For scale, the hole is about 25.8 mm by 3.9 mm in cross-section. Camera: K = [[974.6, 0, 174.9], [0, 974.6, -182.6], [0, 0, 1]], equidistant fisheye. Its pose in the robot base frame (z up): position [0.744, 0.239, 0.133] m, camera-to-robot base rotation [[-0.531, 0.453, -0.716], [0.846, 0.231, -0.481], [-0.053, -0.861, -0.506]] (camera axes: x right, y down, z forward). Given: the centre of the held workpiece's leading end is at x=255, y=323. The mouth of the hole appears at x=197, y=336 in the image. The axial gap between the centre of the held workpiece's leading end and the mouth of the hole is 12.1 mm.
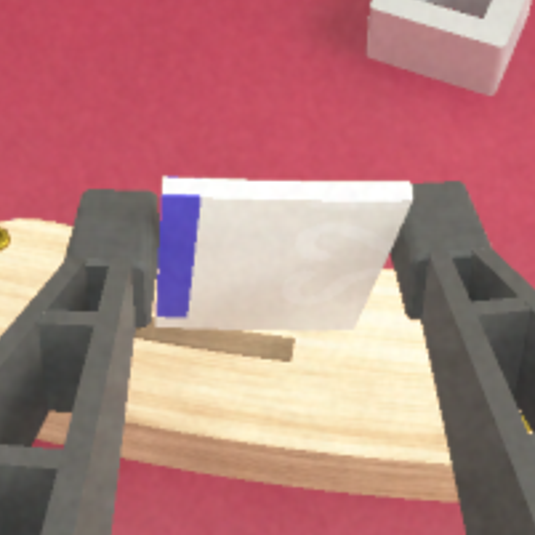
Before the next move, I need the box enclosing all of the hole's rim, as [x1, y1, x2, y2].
[100, 308, 295, 362]
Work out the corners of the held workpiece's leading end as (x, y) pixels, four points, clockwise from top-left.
x=155, y=312, x=352, y=315, x=353, y=331, x=155, y=327
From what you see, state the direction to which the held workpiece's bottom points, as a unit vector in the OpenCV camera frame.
[-0.04, 0.80, 0.60]
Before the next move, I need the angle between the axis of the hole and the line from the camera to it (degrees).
29
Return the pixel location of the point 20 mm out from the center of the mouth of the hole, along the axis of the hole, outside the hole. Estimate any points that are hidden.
x=191, y=256
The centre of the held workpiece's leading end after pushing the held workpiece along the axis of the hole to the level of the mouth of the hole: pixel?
x=254, y=367
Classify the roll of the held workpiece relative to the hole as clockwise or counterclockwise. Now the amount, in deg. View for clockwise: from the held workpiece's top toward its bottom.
11 degrees counterclockwise
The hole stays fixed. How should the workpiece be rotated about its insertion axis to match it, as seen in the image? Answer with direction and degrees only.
clockwise 11 degrees
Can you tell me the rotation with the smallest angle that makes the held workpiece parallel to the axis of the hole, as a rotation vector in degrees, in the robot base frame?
[8, -2, 0]
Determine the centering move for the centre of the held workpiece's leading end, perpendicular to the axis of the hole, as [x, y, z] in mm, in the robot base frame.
[-0.5, -8.9, 0.0]
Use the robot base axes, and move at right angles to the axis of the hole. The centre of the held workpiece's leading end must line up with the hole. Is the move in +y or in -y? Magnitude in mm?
8.9 mm -y
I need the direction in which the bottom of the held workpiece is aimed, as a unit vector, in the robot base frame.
[-0.04, -0.13, -0.99]
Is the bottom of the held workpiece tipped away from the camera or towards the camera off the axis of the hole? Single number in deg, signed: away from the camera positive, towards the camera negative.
6
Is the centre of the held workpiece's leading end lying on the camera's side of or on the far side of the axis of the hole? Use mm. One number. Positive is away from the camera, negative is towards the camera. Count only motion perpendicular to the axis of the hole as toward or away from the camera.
-5.1
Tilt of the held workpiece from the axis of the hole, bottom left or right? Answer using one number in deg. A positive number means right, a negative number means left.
-5
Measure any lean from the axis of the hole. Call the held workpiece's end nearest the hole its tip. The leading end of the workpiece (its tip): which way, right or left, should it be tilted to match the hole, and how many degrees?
Right, 5°
